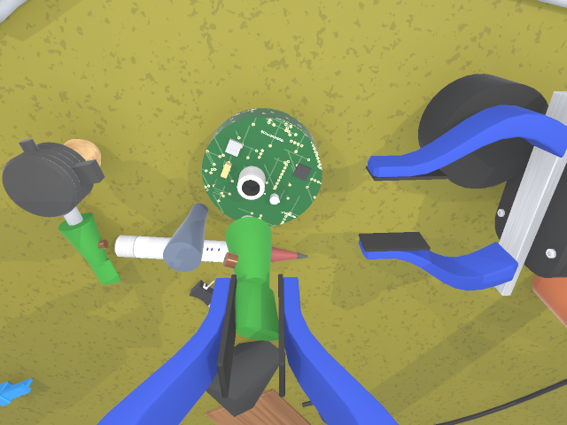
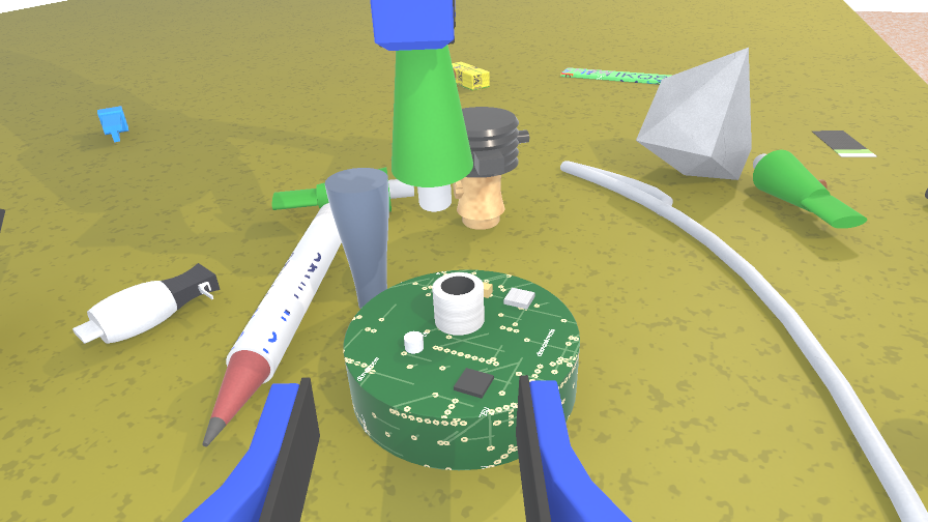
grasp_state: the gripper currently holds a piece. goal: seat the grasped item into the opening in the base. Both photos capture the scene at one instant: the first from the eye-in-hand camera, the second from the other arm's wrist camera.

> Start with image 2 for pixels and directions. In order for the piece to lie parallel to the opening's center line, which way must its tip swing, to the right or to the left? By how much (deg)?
1° left
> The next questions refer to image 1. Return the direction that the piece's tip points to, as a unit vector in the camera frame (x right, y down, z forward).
[-0.15, -0.52, 0.84]
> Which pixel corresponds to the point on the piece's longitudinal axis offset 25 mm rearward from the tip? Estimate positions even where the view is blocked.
(250, 254)
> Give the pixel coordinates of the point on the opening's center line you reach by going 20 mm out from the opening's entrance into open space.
(248, 206)
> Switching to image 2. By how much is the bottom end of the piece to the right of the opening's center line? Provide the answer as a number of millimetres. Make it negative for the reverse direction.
-5.0
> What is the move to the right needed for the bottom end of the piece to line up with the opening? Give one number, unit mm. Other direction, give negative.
+5.0
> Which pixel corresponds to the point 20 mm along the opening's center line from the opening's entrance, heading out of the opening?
(454, 227)
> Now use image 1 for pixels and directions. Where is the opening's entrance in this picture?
(250, 188)
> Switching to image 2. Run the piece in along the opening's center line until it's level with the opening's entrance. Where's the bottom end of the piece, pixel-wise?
(441, 285)
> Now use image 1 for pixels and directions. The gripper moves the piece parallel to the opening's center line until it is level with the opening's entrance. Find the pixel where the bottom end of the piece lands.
(250, 196)
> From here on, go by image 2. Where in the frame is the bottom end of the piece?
(435, 202)
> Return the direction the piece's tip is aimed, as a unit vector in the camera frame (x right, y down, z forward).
[0.04, 0.78, 0.63]
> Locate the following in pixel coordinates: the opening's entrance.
(457, 285)
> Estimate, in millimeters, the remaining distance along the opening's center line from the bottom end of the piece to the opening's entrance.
27.7 mm
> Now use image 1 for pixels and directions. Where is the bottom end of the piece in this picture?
(247, 222)
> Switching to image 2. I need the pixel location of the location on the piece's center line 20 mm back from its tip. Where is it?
(429, 138)
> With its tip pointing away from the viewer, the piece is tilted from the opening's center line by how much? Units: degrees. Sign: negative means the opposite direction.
+7
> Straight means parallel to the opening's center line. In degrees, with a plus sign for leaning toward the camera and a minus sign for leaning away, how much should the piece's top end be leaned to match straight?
-7°
